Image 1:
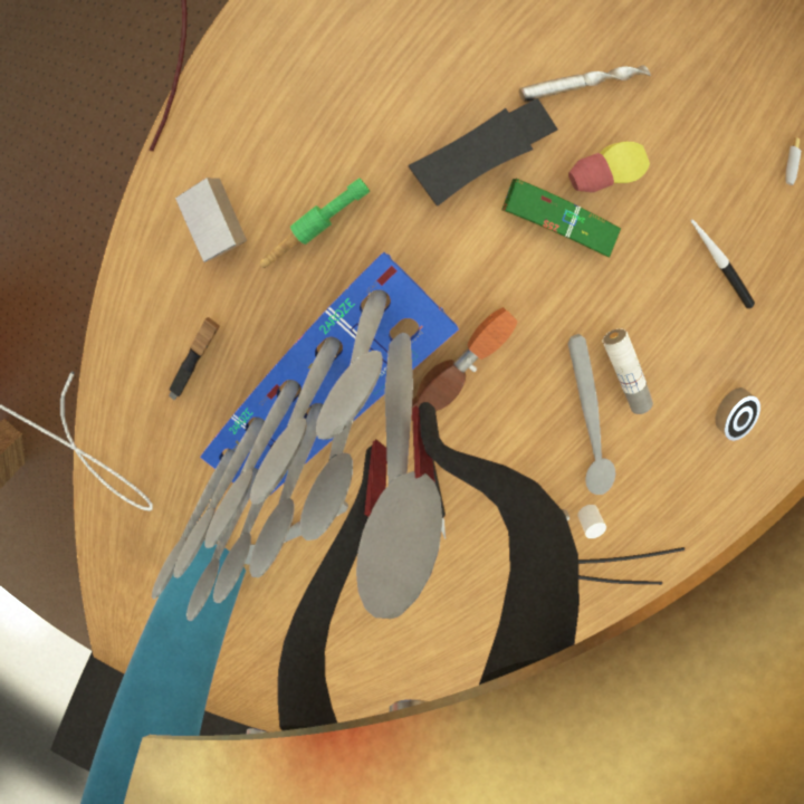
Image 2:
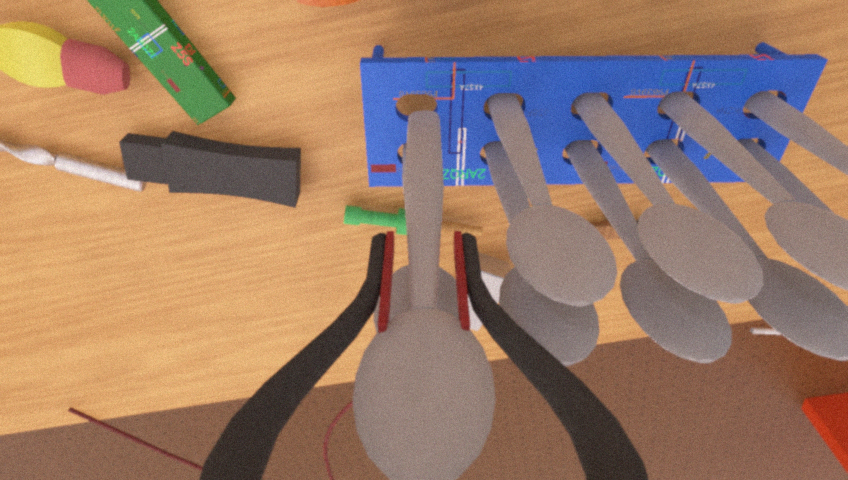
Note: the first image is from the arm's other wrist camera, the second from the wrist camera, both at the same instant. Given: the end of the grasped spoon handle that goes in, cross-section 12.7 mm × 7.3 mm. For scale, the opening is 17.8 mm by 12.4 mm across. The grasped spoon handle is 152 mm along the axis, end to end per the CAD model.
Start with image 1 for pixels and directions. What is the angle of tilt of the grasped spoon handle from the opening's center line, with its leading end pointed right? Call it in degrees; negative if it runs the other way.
-0.9
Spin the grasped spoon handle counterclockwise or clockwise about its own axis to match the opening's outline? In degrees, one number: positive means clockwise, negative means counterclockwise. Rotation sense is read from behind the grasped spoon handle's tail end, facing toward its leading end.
+1.9
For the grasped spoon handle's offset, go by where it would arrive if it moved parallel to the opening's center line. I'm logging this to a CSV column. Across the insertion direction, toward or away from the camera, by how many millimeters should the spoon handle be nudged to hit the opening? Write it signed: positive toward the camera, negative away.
2.0
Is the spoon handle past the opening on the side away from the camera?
Yes
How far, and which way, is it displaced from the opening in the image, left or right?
2.1 mm left
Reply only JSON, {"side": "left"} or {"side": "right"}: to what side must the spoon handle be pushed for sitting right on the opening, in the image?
{"side": "right"}
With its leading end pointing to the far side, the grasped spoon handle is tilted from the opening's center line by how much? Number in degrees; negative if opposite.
+1.0
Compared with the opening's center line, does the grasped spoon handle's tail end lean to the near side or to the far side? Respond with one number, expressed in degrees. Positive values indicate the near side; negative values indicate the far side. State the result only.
+1.0
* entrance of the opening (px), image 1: (404, 332)
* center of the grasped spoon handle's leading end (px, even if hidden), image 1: (399, 340)
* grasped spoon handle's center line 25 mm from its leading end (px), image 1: (399, 358)
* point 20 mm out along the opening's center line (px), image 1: (403, 346)
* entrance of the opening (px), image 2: (416, 108)
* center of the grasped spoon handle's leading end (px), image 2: (423, 115)
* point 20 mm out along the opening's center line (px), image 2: (417, 128)
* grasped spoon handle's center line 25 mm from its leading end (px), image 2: (423, 143)
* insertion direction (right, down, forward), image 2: [-0.02, -0.60, 0.80]
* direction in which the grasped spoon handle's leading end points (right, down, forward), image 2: [0.00, -0.60, 0.80]
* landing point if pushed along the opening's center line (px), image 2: (423, 108)
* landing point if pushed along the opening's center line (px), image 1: (399, 335)
